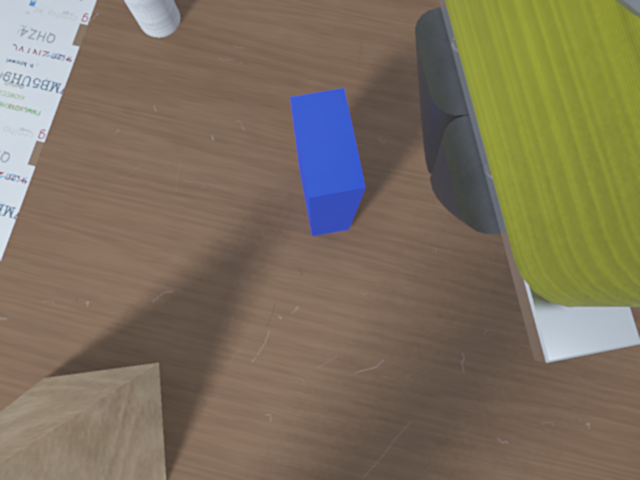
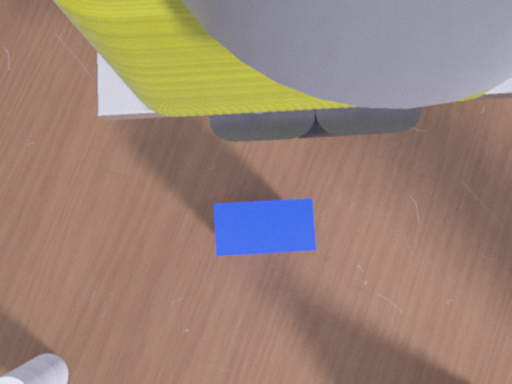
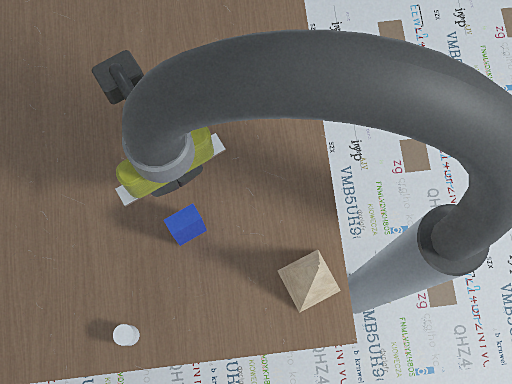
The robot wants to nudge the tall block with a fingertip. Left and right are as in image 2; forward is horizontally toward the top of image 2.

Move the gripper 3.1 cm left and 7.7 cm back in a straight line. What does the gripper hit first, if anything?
The tall block
